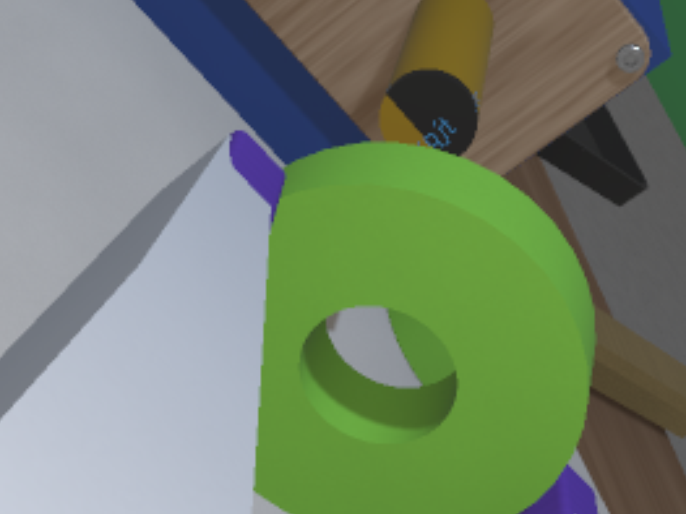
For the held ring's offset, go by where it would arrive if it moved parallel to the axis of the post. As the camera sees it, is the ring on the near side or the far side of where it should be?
the near side

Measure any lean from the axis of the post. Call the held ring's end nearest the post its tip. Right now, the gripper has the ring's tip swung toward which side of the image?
Right

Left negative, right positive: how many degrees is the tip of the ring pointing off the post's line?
5°

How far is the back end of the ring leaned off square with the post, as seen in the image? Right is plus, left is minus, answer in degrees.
-5°

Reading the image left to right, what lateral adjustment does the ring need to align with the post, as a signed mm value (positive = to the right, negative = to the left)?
-3.0 mm

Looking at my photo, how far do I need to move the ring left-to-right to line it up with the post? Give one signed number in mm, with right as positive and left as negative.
-3.0 mm

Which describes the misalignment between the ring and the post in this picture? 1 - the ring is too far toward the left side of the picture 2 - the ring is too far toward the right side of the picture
2
